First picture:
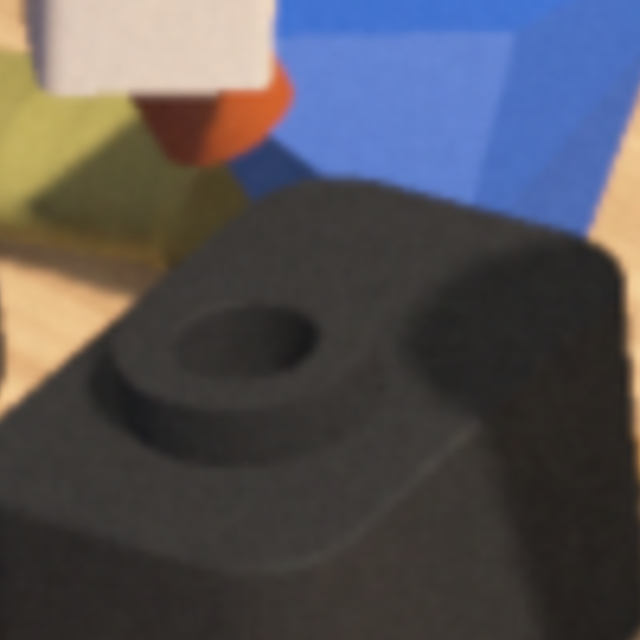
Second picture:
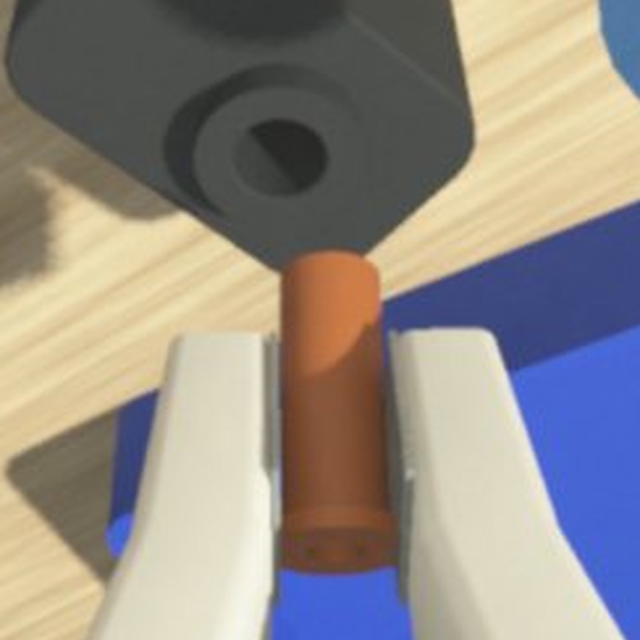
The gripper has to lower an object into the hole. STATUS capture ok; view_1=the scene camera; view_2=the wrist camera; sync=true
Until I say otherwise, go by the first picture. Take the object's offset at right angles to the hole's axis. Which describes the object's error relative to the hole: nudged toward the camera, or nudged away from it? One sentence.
It's nudged toward the camera.
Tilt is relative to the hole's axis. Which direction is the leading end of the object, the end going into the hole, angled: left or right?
right
